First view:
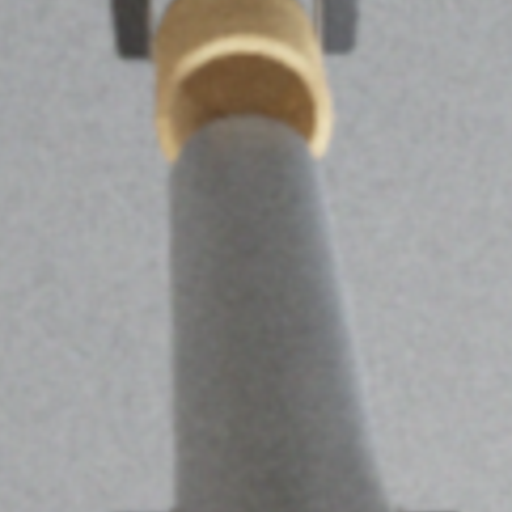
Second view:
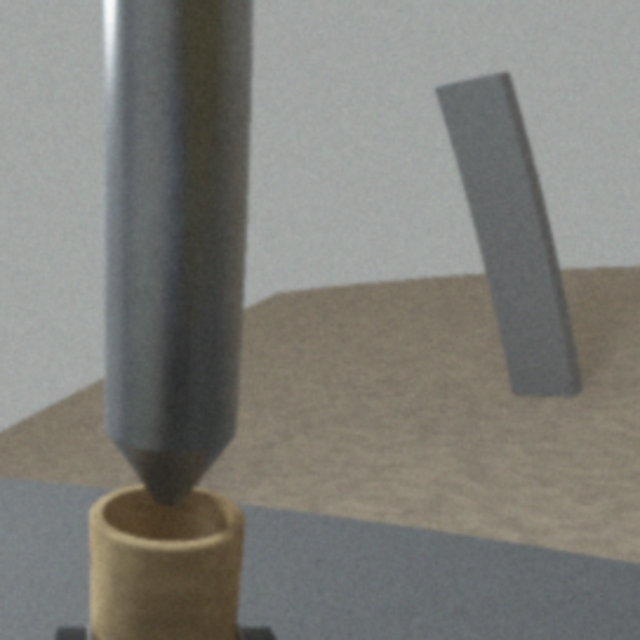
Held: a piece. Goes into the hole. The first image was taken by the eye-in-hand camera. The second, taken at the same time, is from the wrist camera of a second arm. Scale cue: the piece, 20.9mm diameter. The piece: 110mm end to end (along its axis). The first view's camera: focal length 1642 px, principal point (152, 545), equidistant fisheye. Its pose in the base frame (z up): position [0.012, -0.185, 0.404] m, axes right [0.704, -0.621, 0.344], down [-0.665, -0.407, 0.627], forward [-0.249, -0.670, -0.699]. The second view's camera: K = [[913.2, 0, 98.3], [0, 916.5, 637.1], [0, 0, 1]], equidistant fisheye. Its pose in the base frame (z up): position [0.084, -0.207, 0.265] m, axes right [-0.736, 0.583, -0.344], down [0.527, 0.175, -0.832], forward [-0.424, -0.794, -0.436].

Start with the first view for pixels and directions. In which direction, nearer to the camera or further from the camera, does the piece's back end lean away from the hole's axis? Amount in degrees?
nearer, 1 degree

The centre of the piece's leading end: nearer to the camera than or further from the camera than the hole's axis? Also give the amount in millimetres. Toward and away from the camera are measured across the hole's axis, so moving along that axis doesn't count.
further, 4 mm

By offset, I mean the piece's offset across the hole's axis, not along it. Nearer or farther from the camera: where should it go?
nearer

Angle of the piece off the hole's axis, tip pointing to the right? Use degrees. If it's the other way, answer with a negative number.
0
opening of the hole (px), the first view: (243, 119)
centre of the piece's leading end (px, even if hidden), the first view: (241, 149)
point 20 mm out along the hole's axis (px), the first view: (249, 180)
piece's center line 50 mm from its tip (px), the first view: (261, 324)
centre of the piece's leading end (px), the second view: (168, 500)
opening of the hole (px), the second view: (168, 512)
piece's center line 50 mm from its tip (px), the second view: (176, 189)
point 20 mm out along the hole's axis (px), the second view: (172, 392)
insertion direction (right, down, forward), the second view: [0.00, 0.84, 0.54]
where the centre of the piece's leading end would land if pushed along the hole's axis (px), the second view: (168, 501)
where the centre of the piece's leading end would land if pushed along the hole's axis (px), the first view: (241, 148)

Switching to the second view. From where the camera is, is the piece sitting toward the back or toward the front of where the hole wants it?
back

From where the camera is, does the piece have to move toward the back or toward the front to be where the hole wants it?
front
